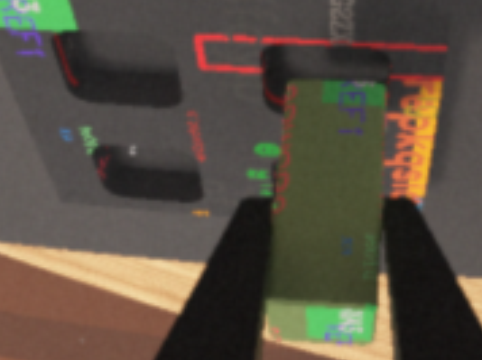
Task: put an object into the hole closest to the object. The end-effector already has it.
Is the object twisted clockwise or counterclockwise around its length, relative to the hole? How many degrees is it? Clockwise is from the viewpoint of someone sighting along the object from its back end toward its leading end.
0.0°

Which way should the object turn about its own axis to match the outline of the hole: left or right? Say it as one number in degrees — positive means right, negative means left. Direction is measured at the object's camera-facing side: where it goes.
0.0

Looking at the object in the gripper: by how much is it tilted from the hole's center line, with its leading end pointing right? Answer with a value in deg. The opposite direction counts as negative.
0.0

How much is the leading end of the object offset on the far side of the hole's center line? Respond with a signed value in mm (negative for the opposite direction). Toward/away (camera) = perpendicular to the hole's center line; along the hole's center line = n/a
1.0
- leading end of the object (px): [336, 106]
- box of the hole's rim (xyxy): [258, 40, 392, 121]
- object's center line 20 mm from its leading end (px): [330, 202]
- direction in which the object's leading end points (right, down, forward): [0.06, -0.74, 0.67]
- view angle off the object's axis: 56.0°
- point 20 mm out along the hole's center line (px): [318, 177]
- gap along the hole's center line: 4.2 mm
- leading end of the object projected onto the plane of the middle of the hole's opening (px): [338, 87]
